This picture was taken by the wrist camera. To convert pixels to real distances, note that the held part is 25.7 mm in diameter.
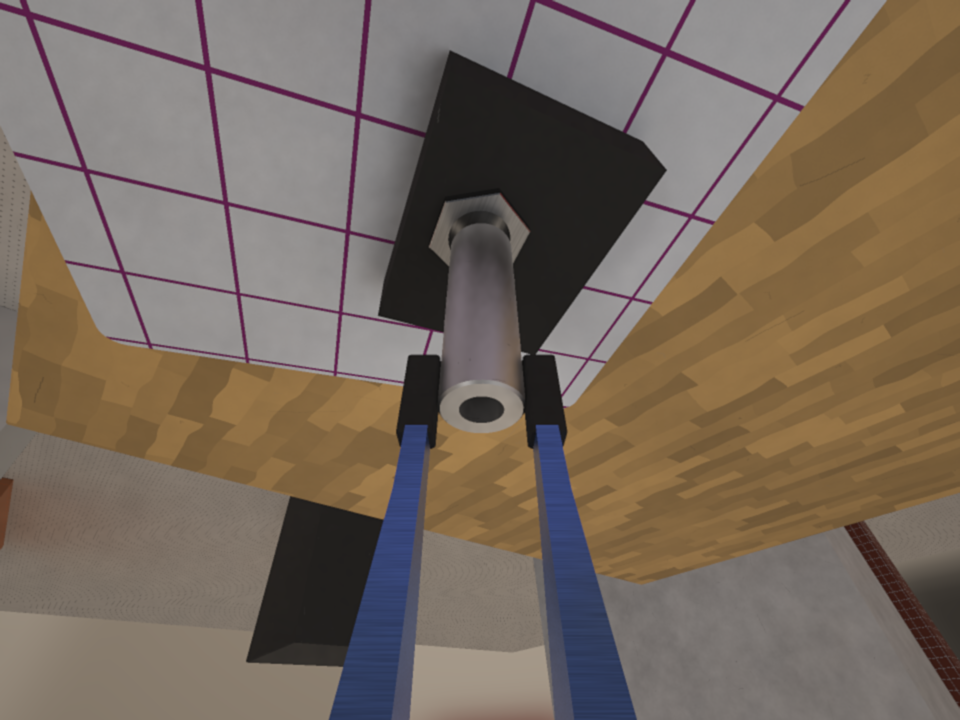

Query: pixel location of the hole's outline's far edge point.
(481, 266)
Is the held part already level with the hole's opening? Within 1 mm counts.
No
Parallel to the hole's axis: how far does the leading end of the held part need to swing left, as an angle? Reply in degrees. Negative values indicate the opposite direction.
3
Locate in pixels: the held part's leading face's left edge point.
(451, 253)
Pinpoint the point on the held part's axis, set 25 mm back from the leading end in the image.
(481, 287)
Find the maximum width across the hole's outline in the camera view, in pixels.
62
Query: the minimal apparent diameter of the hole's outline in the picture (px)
55
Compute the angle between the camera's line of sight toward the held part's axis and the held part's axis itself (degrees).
33
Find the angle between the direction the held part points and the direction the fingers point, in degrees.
0
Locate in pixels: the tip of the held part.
(481, 251)
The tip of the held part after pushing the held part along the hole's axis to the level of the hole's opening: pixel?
(480, 241)
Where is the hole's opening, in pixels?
(479, 240)
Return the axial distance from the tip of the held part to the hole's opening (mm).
7.7
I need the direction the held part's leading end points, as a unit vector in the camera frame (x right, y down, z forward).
[0.00, -0.73, 0.68]
